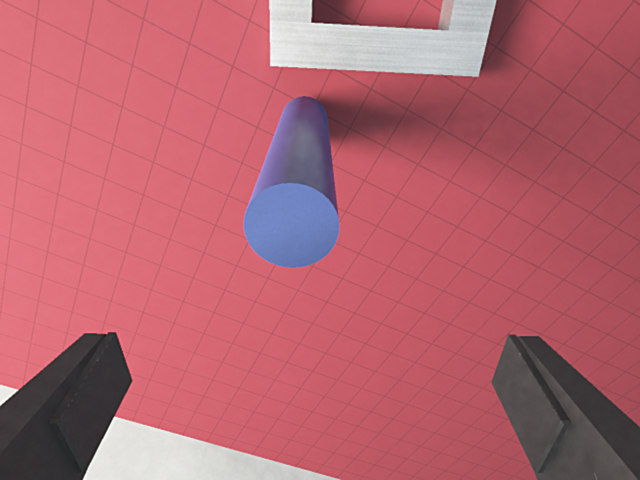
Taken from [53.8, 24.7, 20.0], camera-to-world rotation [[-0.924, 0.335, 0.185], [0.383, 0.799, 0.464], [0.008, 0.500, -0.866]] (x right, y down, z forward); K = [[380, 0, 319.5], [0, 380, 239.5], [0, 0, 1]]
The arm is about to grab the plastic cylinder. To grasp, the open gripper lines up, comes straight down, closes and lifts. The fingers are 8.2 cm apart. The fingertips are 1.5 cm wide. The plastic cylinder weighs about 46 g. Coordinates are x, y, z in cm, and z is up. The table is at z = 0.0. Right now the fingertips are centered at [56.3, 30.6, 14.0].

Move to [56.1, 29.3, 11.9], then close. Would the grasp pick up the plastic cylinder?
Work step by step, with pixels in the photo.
Open fingertips: [135, 254] and [463, 257]
Their height above the table: 11.9 cm
Way in: clear.
Between the pads: nothing. They close 0.2 cm short of it.
Answer: No.

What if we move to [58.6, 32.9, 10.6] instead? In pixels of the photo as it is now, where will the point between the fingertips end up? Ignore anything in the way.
[276, 342]

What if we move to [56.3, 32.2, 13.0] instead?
[337, 366]

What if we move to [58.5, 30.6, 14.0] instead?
[227, 383]

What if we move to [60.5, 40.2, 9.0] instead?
[311, 433]

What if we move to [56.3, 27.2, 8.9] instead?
[268, 147]

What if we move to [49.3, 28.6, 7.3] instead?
[494, 88]

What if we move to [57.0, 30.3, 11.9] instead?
[285, 294]
